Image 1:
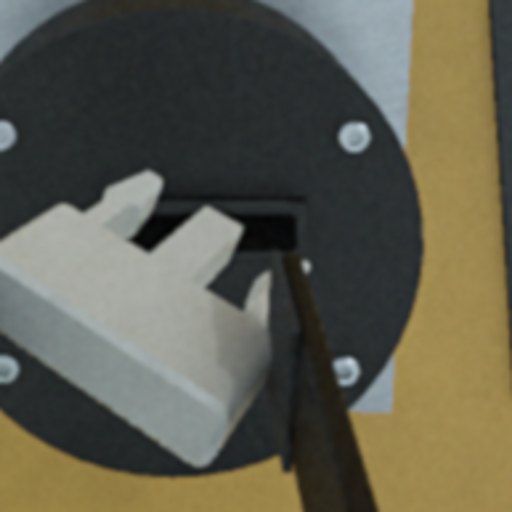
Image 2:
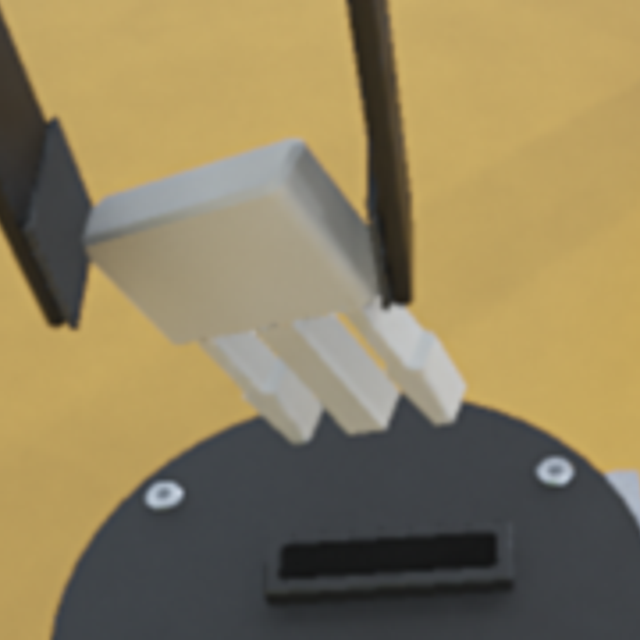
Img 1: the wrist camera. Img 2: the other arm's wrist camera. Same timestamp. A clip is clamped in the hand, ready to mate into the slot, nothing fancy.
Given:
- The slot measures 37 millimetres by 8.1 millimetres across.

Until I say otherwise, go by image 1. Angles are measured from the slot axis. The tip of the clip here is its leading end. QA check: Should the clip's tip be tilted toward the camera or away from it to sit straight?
The tip should be tilted 6.9° toward the camera.

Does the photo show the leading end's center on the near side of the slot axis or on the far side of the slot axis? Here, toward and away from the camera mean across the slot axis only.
Near side

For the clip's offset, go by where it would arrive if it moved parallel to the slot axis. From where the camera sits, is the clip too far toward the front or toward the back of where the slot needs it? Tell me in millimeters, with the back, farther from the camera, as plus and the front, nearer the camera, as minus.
-9.6 mm

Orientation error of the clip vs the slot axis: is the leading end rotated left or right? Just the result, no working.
Right

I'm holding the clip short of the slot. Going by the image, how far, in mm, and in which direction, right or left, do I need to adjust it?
2.4 mm, left

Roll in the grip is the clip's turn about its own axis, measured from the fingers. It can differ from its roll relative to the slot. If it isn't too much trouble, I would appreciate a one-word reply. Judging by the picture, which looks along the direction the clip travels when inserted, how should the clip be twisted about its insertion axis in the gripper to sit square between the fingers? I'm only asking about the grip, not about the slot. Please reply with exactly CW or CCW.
CCW

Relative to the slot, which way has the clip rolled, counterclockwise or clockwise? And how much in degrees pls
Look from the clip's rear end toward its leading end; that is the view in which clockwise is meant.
Clockwise, 20.7 degrees

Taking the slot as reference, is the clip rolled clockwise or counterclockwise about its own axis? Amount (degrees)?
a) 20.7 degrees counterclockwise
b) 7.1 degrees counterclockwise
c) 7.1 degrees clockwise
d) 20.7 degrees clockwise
d

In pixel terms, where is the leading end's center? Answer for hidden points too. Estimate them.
[218, 233]

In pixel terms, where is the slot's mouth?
[204, 232]

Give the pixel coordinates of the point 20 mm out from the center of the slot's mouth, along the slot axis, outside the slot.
[213, 277]

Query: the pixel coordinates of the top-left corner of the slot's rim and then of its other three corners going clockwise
[112, 213], [297, 214], [296, 252], [112, 251]

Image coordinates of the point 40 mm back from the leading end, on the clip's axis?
[113, 331]

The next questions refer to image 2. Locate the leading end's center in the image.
[376, 414]

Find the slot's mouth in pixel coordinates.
[388, 555]

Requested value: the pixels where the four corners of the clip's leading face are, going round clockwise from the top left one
[307, 408], [466, 383], [452, 422], [291, 443]

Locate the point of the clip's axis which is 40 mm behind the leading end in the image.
[217, 234]

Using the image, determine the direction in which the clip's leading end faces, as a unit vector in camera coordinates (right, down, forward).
[0.48, 0.58, 0.65]

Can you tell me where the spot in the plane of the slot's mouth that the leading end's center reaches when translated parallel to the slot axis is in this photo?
[391, 511]

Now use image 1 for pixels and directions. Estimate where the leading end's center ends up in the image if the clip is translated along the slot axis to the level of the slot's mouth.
[207, 185]
